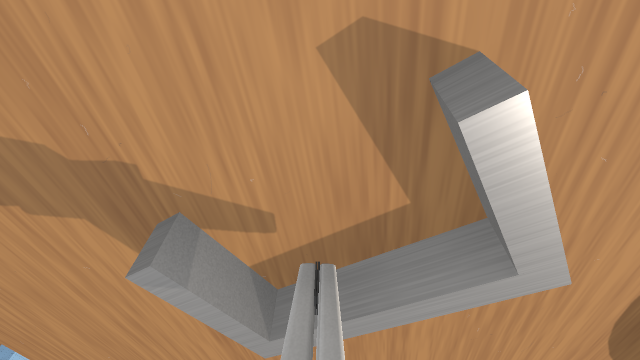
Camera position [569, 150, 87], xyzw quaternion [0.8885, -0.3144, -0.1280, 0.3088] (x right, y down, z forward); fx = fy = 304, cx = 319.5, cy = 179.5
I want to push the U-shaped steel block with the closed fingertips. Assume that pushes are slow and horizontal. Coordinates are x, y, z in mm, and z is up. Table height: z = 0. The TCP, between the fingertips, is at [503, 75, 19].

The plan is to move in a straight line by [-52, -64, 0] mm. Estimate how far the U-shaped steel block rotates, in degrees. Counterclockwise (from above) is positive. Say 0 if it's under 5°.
24
